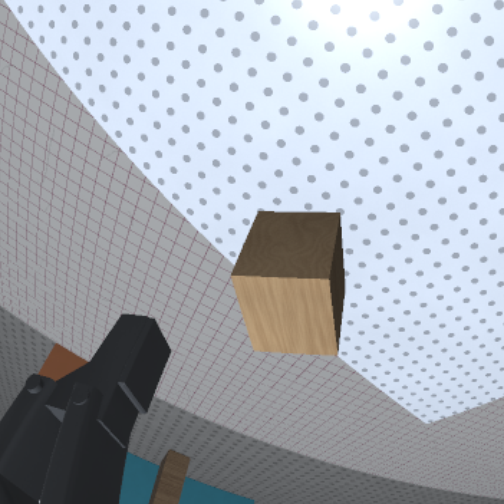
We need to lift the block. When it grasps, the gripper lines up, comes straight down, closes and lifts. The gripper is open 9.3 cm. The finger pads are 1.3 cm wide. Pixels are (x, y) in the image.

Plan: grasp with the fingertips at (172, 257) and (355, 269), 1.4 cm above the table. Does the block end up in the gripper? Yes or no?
Yes
